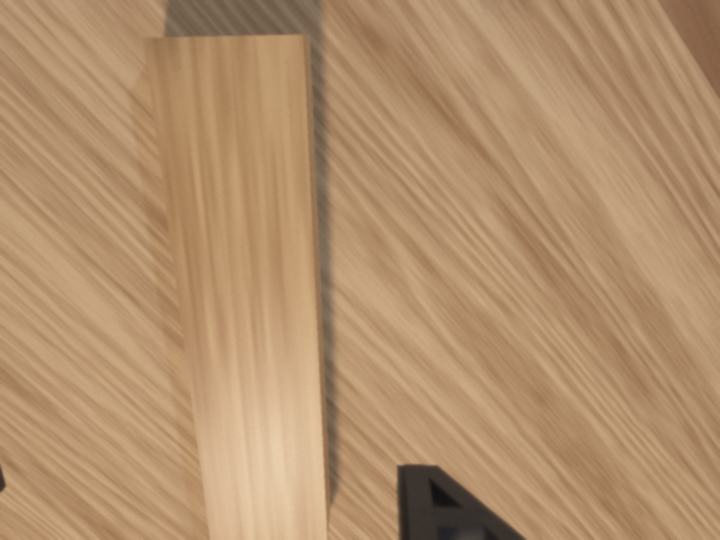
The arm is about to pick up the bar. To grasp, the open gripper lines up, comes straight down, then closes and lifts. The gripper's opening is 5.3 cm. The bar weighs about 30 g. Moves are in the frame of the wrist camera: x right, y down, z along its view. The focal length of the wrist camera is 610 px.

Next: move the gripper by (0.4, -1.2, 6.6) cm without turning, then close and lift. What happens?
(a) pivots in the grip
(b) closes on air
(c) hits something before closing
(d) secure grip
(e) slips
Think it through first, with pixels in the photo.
Open fingertips: (180, 333) and (397, 334)
Their height above the table: 0.7 cm
Way in: clear.
The fingers overlap it by 0.5 cm from their tips.
Width at the pads: 3.1 cm
Once gripped, the pads press on it head-on.
Weight: about 30 g
Center of mass: (254, 317), 0.4 cm horizontally from the middle of where it's gripped
The pads can hold that.
Answer: d

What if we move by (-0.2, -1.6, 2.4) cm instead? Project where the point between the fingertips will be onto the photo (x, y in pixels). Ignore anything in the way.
(222, 337)

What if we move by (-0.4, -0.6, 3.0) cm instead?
(220, 390)
